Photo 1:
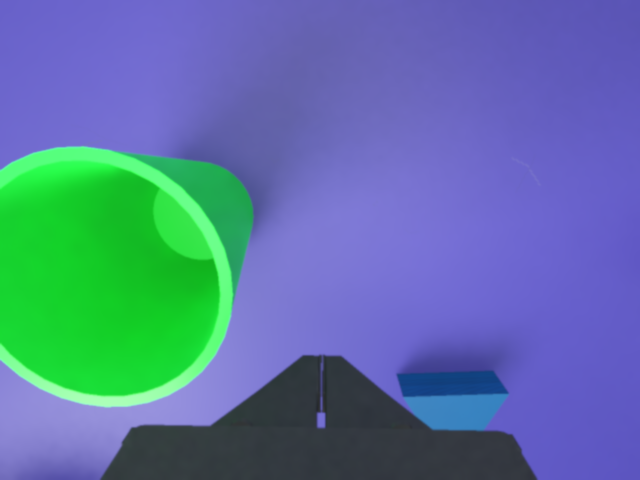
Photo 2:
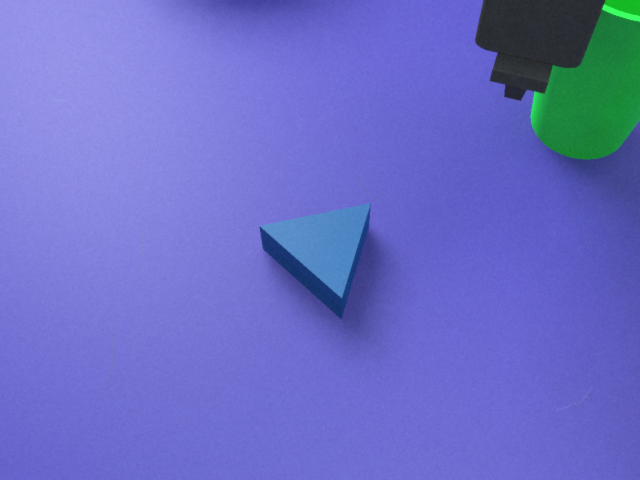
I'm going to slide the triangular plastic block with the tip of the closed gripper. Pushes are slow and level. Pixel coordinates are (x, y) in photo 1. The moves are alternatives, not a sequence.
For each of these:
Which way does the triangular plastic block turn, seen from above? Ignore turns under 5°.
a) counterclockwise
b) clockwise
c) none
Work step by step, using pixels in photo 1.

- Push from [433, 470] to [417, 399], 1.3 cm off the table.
Center of mass: [449, 409]
Looking along the push, its line passes 1.5 cm left of the center of mass.
Pushing on the left turns it clockwise.
Answer: b

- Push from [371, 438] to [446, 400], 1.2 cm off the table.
Center of mass: [449, 409]
Looking along the push, its line passes 0.7 cm left of the center of mass.
Pushing on the left turns it clockwise.
Answer: b

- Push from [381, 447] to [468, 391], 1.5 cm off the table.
Center of mass: [449, 409]
Looking along the push, its line passes 0.6 cm left of the center of mass.
Pushing on the left turns it clockwise.
Answer: b

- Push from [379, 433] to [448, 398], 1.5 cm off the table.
Center of mass: [449, 409]
Looking along the push, its line passes 0.9 cm left of the center of mass.
Pushing on the left turns it clockwise.
Answer: b
